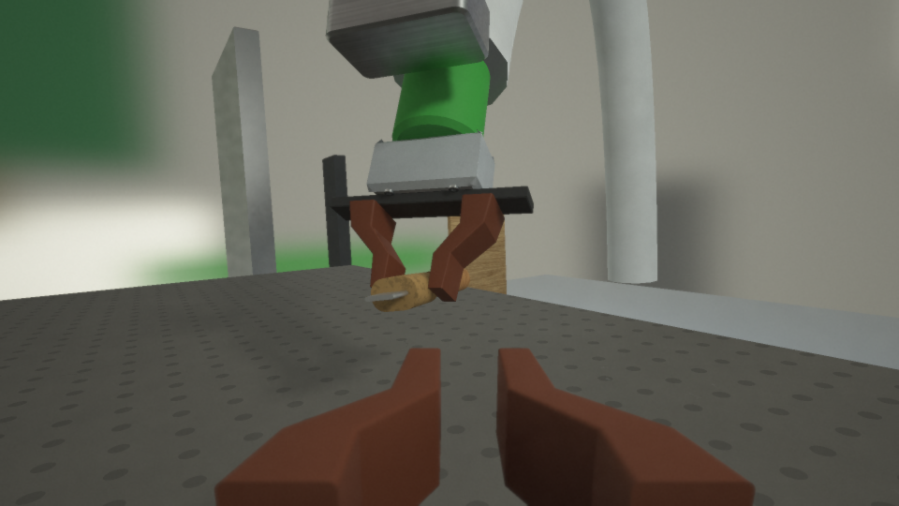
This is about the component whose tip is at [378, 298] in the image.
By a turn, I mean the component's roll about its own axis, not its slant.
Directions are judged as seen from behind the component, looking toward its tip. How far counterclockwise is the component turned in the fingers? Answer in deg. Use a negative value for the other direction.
-7

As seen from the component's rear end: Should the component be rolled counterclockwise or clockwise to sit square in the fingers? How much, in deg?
Counterclockwise, 7°

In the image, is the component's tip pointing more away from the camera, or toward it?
Toward
